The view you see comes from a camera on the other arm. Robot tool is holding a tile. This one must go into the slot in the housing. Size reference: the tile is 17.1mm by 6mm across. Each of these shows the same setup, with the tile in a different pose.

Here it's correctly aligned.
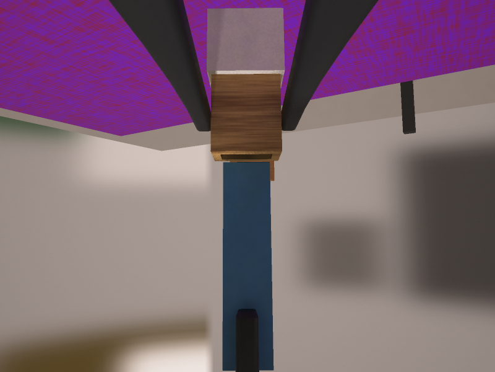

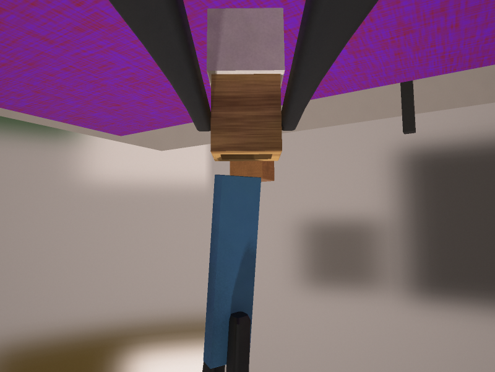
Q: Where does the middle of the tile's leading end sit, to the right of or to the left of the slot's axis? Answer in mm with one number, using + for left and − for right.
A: 3.1
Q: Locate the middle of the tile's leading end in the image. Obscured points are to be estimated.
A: x=238, y=175
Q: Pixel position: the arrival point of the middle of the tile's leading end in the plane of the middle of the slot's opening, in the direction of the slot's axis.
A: x=238, y=158

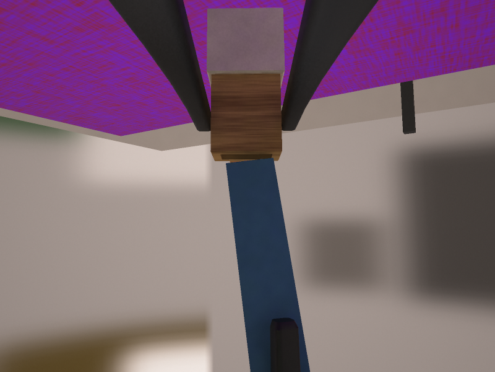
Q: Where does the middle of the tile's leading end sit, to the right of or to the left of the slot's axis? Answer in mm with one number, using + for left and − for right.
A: -1.1
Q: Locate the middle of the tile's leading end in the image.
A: x=249, y=163
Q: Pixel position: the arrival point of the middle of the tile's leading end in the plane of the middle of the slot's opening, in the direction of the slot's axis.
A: x=249, y=154

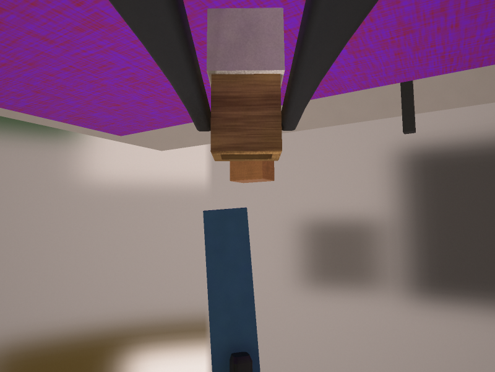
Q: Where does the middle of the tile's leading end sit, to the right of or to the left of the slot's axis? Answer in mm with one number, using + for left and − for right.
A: 8.2
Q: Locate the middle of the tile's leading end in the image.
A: x=225, y=209
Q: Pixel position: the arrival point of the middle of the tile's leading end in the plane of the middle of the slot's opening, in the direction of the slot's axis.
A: x=225, y=163

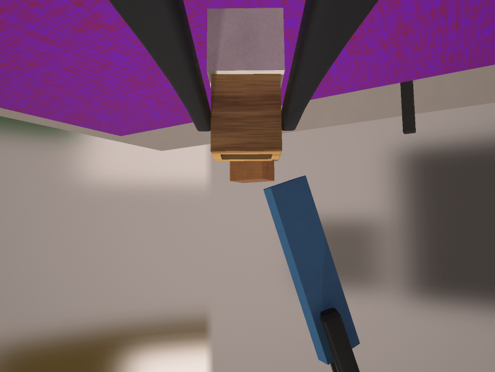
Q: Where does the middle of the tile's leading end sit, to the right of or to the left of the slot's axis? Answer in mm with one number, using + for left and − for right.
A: -14.5
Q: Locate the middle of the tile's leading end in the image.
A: x=284, y=182
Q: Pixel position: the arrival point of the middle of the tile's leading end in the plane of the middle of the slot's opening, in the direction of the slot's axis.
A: x=284, y=162

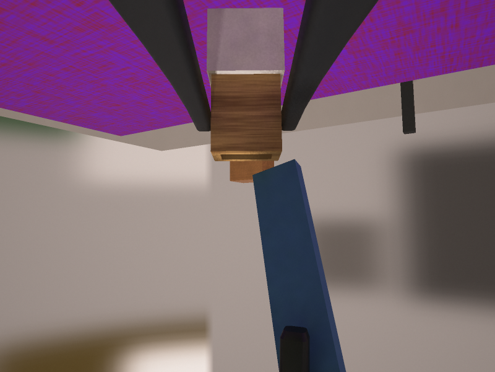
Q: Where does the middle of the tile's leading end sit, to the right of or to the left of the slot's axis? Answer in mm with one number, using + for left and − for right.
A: -11.0
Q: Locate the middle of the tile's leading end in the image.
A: x=276, y=170
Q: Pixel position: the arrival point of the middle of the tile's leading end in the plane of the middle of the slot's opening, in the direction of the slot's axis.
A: x=276, y=156
